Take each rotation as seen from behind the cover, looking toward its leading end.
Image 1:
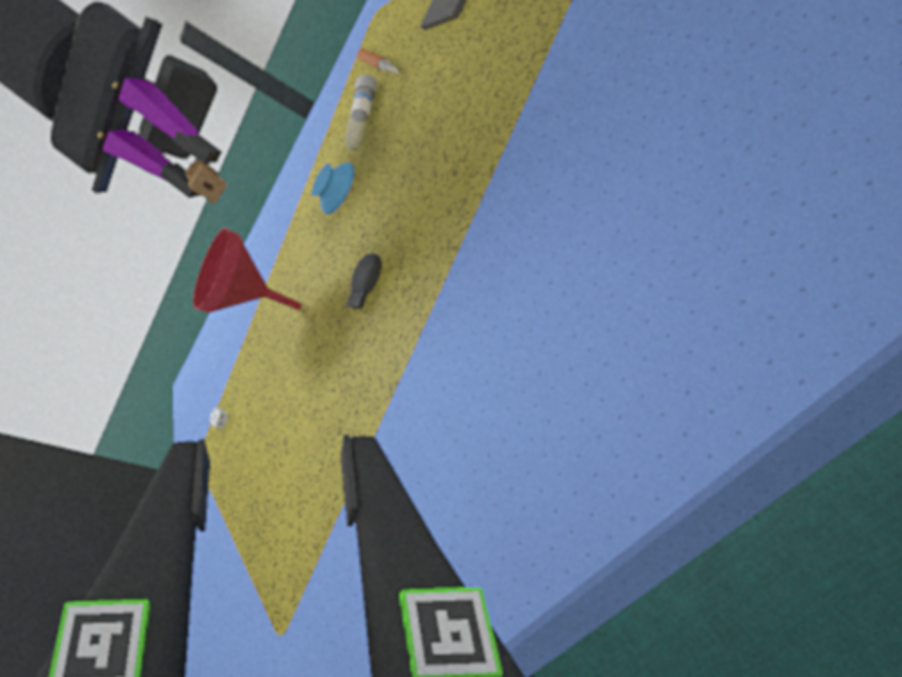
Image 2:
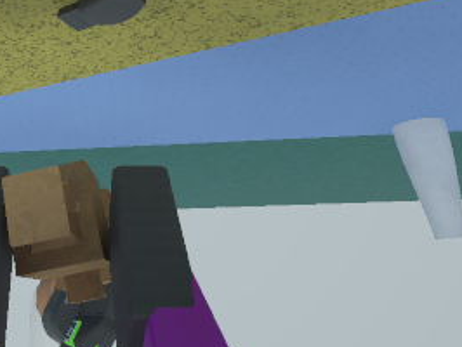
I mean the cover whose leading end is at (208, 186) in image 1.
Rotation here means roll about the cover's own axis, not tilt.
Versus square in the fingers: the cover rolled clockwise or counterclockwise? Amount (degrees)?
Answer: 10° counterclockwise

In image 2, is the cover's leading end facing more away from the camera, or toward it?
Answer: Away
